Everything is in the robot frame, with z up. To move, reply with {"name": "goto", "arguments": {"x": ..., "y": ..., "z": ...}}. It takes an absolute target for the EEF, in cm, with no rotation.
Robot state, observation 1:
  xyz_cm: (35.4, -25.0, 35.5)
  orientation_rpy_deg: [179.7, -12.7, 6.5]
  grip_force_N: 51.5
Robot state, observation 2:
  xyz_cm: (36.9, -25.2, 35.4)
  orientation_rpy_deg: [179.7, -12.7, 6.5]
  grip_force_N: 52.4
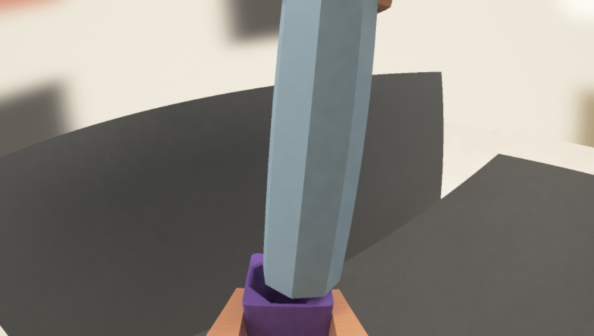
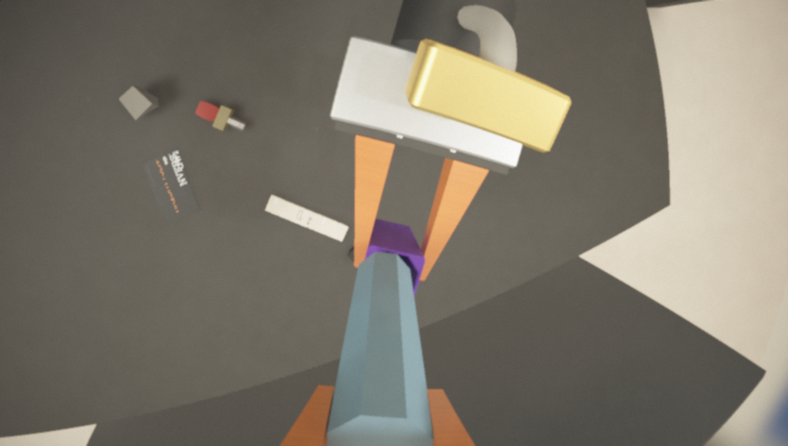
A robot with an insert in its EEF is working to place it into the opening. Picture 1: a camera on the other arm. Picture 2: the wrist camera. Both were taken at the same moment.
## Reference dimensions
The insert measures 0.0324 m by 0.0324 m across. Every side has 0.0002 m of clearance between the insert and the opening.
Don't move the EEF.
{"name": "goto", "arguments": {"x": 36.9, "y": -25.2, "z": 35.4}}
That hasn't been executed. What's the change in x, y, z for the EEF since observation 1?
(1.5, -0.2, -0.1)
